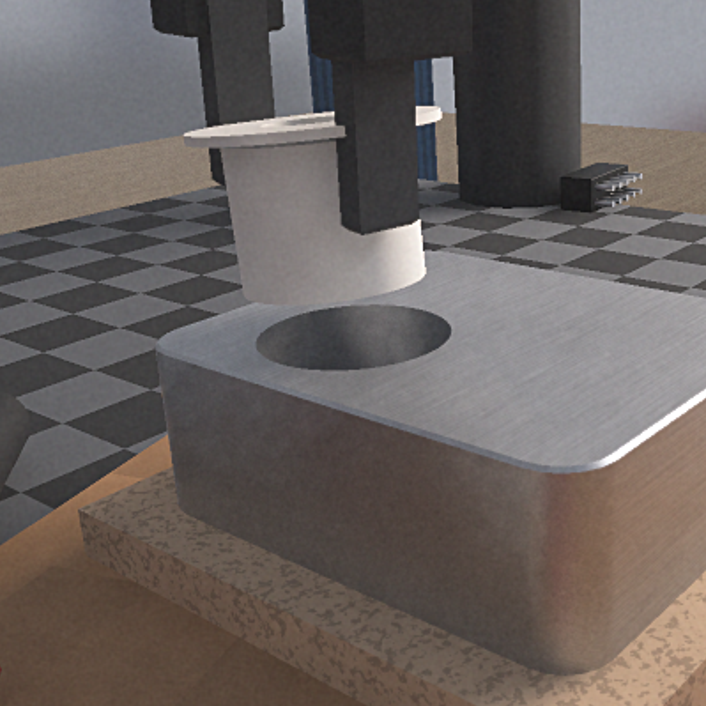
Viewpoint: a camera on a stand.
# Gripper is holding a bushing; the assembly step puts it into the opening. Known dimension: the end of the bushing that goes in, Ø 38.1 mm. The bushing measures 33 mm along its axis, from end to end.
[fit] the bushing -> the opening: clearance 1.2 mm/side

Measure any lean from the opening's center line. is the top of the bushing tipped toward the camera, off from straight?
no

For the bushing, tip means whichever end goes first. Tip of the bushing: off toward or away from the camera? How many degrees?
Toward, 5°

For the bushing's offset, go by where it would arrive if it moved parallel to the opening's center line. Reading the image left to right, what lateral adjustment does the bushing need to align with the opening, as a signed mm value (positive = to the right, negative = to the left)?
+3.0 mm

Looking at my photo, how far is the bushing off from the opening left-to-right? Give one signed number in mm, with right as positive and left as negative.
-3.0 mm

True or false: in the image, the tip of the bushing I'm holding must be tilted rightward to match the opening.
False

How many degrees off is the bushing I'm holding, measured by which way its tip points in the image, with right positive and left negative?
3°

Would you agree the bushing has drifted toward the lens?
No

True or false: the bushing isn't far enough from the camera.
False

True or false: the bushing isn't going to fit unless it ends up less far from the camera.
True
